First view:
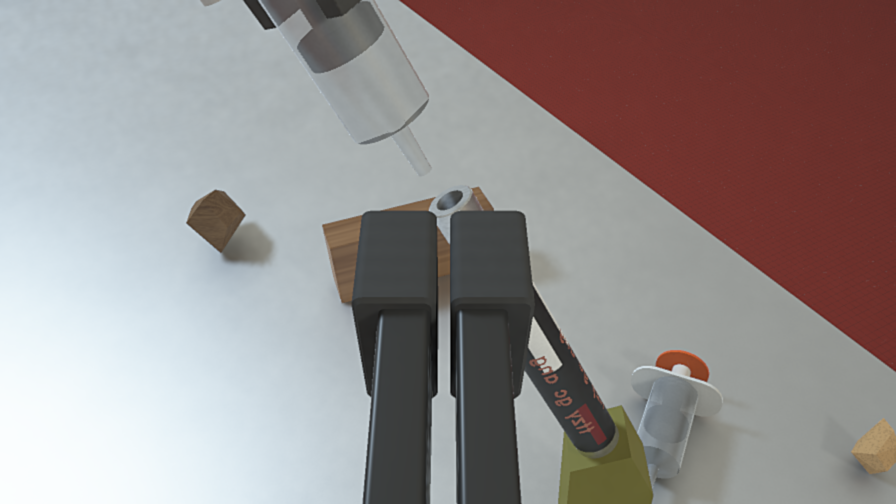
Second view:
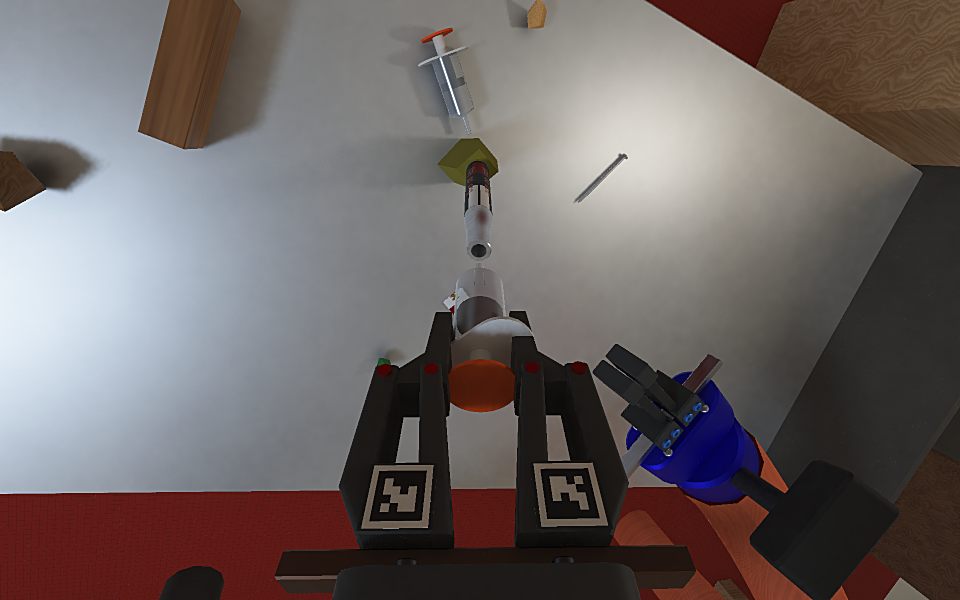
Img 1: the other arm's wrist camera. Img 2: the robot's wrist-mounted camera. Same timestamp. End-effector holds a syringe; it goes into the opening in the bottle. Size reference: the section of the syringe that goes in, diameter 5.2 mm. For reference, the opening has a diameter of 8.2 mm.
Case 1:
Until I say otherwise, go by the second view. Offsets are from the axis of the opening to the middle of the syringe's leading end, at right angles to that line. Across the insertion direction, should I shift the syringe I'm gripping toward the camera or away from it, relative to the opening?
I should shift it toward the camera.
